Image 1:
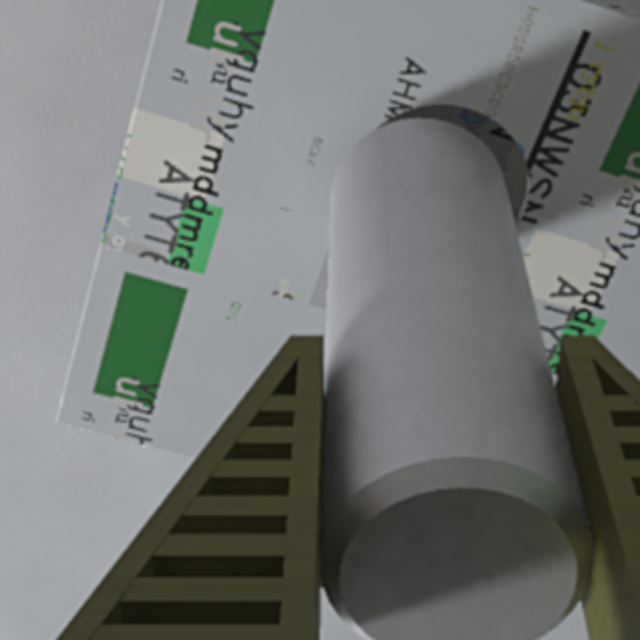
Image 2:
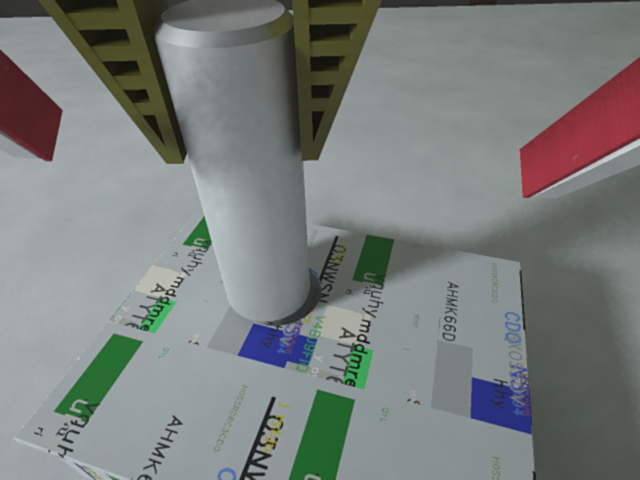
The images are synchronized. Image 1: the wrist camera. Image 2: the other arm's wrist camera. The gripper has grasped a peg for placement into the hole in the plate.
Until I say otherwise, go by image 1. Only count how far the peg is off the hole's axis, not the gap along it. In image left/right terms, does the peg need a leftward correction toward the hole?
No
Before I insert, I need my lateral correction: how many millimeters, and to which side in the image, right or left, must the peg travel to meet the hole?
3.3 mm, right
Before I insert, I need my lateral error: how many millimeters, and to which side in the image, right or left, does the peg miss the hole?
3.3 mm, left
